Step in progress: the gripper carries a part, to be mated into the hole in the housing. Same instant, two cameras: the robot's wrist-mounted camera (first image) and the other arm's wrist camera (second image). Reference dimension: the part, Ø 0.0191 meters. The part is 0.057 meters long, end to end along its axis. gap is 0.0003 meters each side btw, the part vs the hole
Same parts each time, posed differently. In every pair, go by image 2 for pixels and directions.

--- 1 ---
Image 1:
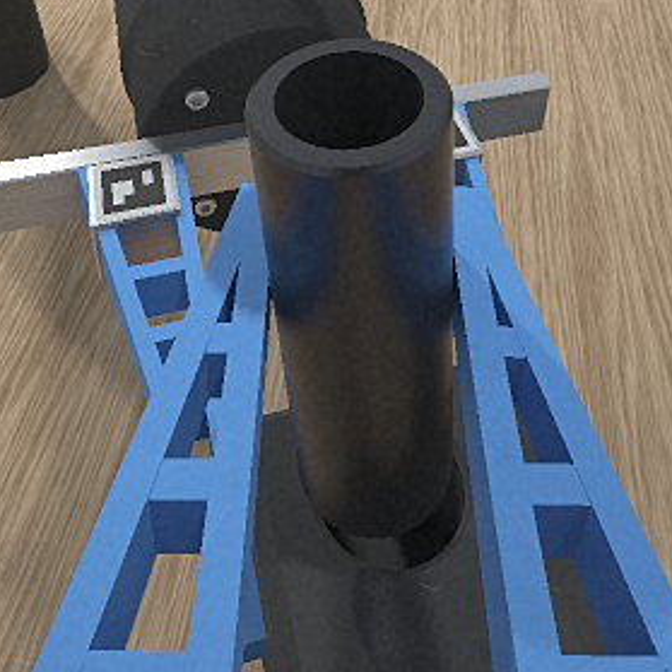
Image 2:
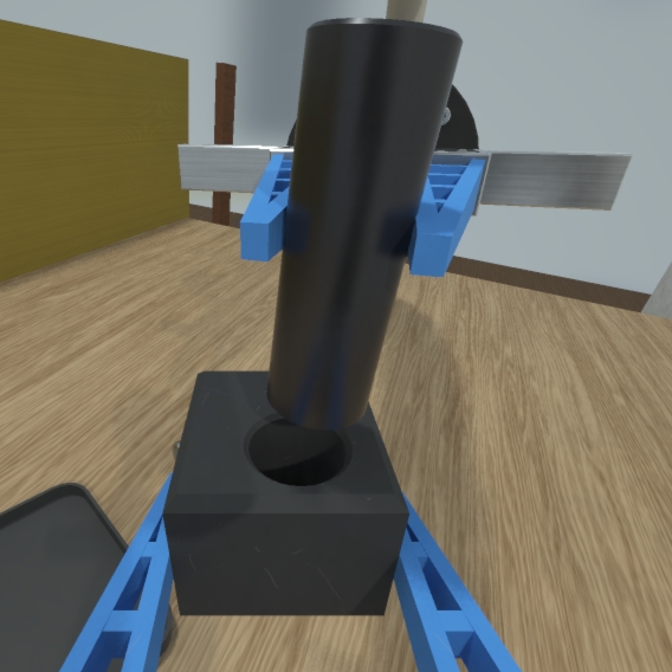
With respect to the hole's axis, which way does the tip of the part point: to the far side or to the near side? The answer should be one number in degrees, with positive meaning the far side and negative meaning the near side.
1

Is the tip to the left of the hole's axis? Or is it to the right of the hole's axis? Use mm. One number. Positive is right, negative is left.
3.1

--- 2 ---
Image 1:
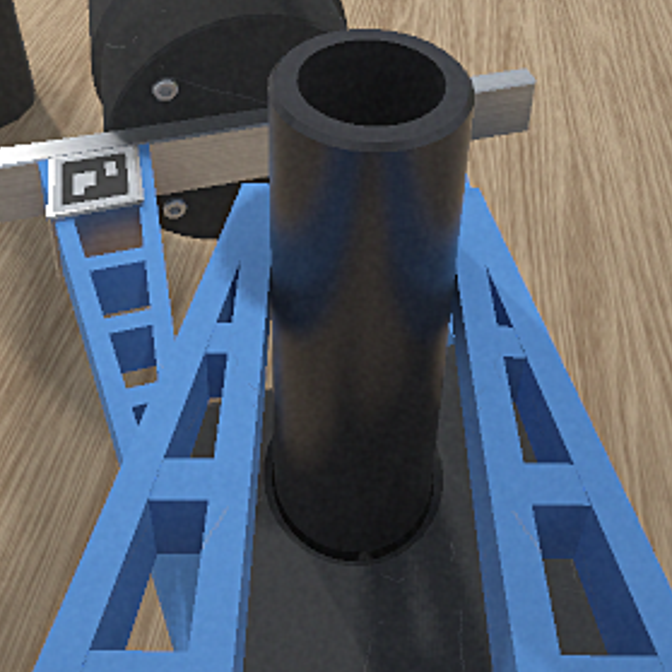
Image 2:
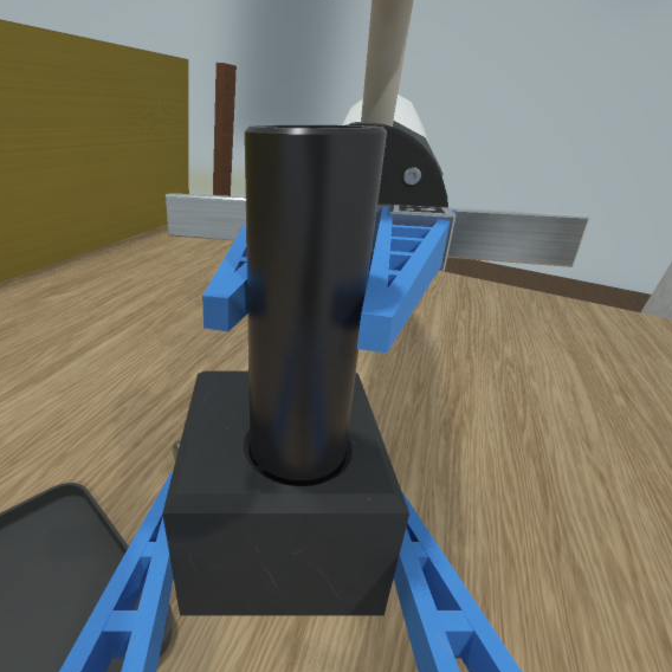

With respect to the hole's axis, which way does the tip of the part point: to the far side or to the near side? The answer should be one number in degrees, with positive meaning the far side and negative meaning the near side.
0

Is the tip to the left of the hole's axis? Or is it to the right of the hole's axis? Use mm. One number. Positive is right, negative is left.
0.0

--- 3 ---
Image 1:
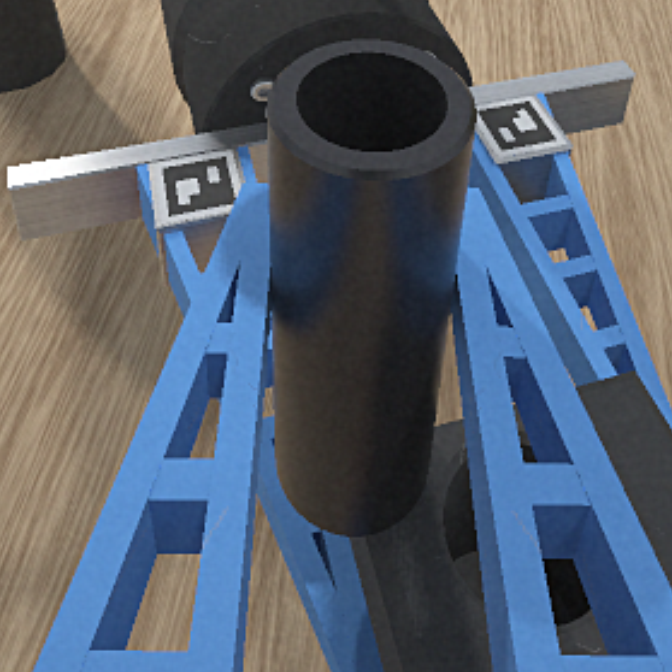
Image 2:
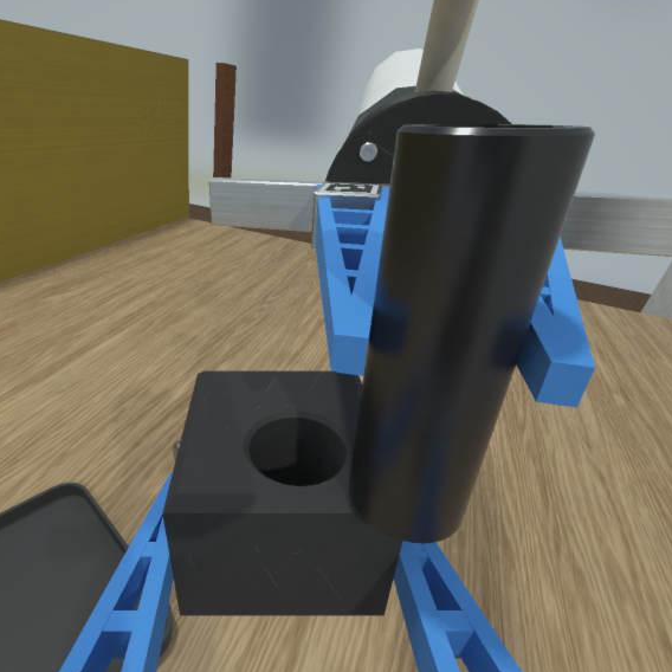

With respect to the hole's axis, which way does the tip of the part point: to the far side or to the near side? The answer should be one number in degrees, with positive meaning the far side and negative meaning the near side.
0

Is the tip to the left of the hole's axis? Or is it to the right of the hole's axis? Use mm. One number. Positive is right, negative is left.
20.4

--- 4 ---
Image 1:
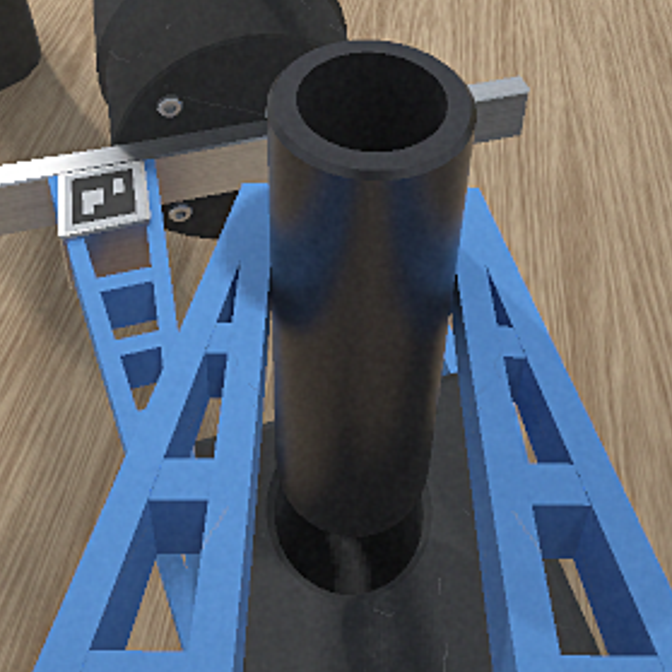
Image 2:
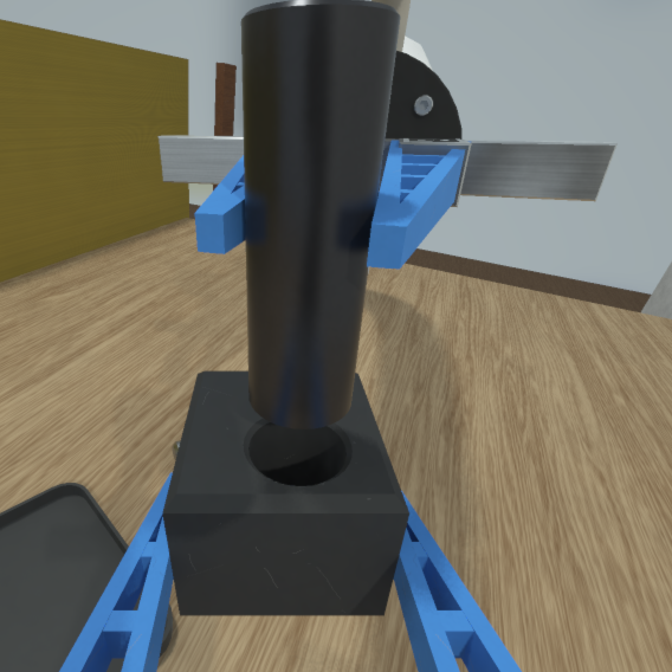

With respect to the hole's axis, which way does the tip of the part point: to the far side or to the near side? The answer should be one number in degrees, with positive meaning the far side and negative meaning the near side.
0

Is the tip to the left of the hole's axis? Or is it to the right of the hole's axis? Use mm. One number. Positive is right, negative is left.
0.0

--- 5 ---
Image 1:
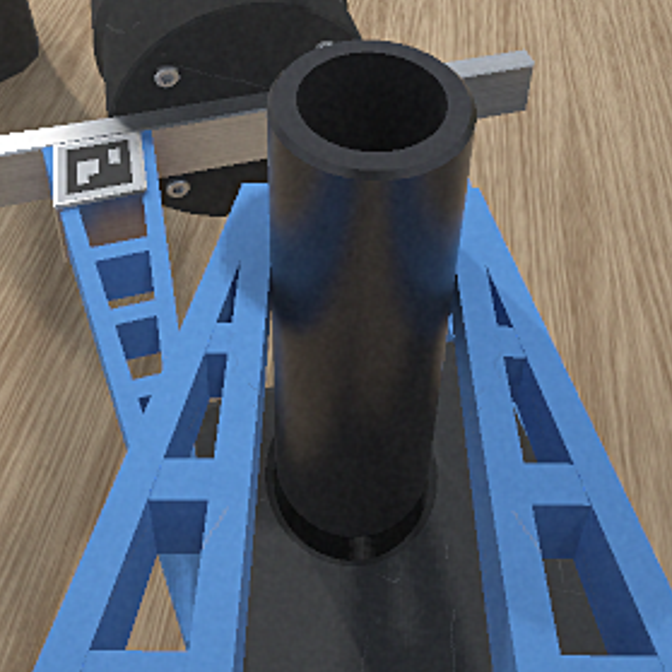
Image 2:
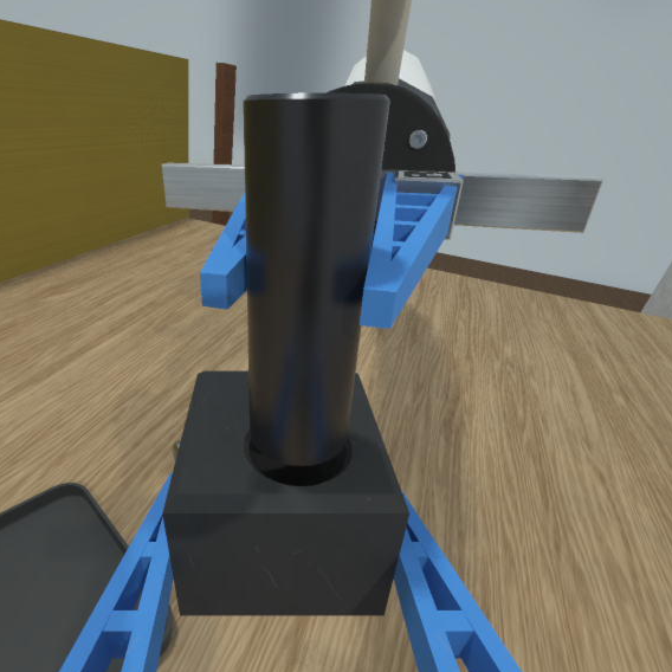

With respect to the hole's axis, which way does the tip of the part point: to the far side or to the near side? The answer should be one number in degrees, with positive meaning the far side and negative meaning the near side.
0

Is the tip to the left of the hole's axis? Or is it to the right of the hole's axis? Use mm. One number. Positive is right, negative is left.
0.0

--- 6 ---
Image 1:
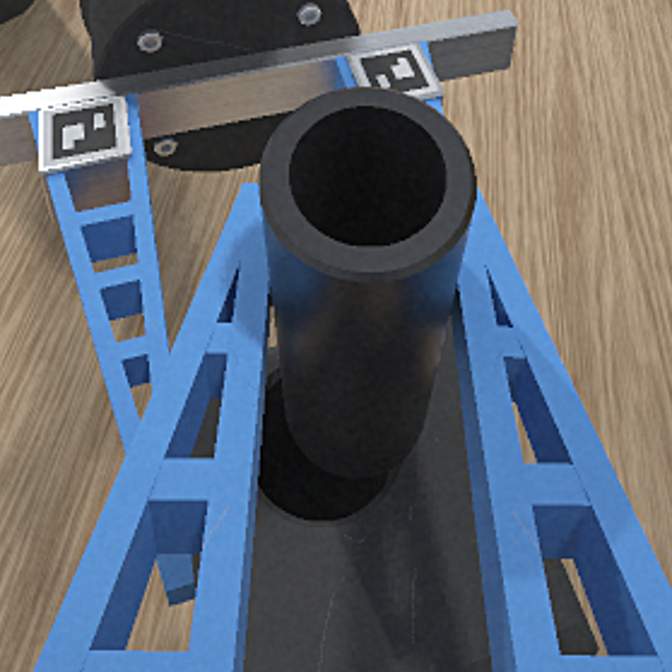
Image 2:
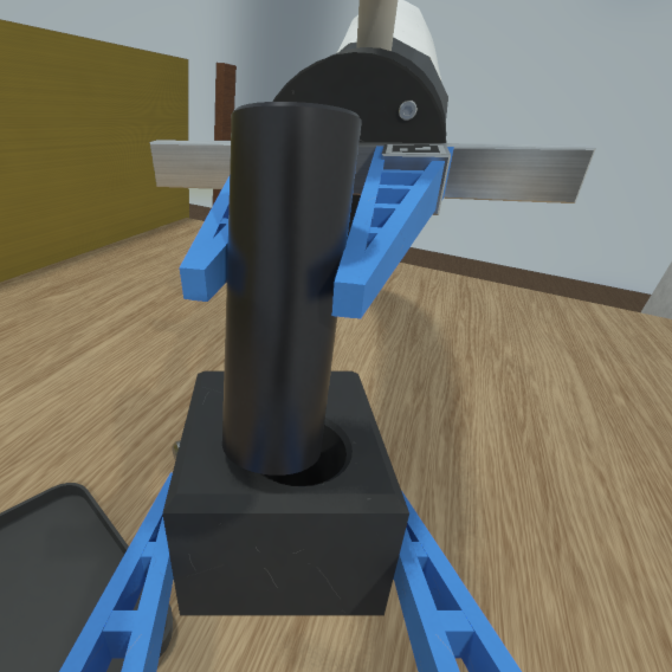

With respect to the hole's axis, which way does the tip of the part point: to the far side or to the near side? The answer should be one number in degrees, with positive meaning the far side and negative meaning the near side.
-9

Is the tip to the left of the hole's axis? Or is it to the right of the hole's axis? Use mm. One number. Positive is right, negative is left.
-5.1
